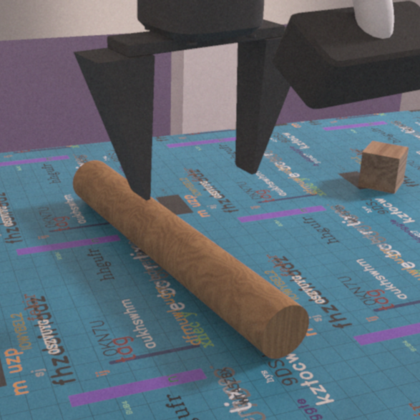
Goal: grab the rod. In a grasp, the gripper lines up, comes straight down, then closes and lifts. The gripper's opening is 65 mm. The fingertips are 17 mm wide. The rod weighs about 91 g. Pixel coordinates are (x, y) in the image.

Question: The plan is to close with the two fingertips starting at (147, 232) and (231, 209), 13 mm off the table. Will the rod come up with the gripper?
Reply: No
